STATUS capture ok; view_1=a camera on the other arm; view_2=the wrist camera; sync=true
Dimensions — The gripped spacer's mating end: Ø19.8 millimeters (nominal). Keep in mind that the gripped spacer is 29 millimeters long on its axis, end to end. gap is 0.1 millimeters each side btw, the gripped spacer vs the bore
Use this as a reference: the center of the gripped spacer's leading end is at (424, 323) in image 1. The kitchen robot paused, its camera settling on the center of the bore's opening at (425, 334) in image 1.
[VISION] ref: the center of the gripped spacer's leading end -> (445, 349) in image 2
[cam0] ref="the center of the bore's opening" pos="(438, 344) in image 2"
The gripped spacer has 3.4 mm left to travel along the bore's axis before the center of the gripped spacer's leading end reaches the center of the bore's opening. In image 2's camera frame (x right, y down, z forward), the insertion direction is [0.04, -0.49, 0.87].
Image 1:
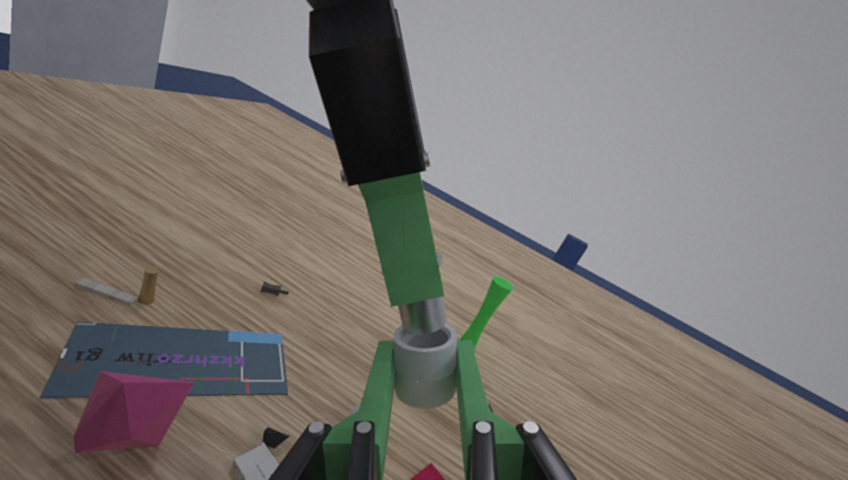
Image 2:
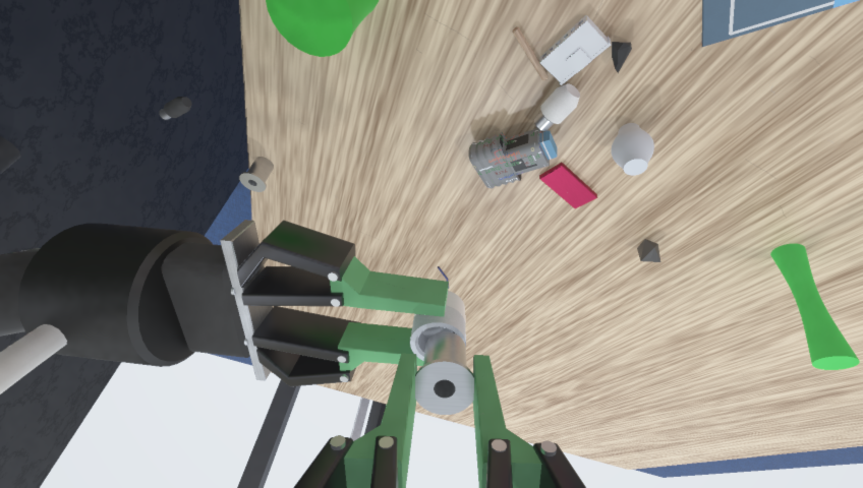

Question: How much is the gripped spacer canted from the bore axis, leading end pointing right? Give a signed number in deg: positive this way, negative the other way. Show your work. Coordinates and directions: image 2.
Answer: Leading end at (445, 349)
20 mm back along its center line: (444, 375)
If it were straight, that would be at (444, 382)
The difference has a component of 0.1 px right
At about 2.28 px/mm, that's 0.1 / 2.28 = 0.0 mm
Its back end leans asin(0.0 / 20) = 0° that way
Answer: 0

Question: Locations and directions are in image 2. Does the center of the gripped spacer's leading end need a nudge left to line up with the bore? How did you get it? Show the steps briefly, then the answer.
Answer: Leading end at (445, 349), bore at (438, 344)
Gap along the axis ≈ 3.4 mm
Pushed straight in, it lands at (445, 344)
Its miss has a component of 7.6 px right
Scale that way ≈ 2.03 px/mm
Offset = 7.6 / 2.03 = 3.7 mm
Answer: yes

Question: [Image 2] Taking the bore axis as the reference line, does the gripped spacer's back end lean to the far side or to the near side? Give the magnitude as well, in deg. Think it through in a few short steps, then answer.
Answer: Leading end at (445, 349)
20 mm back along its center line: (444, 375)
If it were straight, that would be at (444, 382)
The difference has a component of 6.1 px to the near side
At about 1.6 px/mm, that's 6.1 / 1.6 = 3.8 mm
Its back end leans asin(3.8 / 20) = 11° that way, so its leading end points to the far side
Answer: near side, 11°
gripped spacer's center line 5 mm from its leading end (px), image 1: (422, 313)
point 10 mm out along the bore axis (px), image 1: (425, 313)
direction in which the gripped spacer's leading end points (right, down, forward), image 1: [0.19, 0.95, 0.26]
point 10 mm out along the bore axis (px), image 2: (437, 359)
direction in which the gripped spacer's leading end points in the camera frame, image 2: [0.03, -0.31, 0.95]
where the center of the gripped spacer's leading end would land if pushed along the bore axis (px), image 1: (424, 330)
